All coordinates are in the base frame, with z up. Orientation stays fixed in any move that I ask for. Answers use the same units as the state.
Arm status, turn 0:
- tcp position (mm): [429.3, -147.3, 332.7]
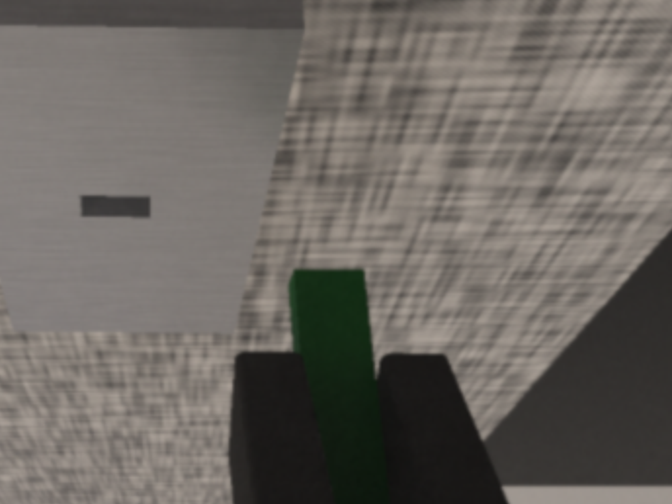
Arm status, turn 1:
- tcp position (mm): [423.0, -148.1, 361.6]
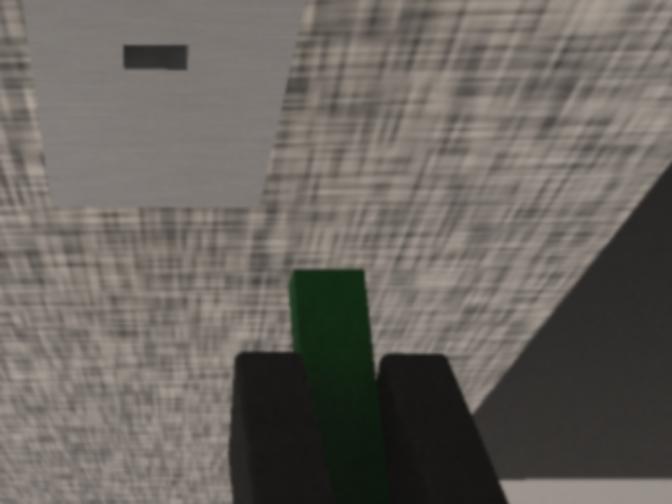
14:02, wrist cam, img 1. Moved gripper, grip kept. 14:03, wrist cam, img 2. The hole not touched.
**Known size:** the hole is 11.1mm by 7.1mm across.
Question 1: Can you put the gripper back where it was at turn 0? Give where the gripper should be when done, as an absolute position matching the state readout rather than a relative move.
[429.3, -147.3, 332.7]
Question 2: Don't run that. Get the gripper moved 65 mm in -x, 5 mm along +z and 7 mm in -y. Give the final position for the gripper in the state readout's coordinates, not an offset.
[358.0, -155.1, 366.6]
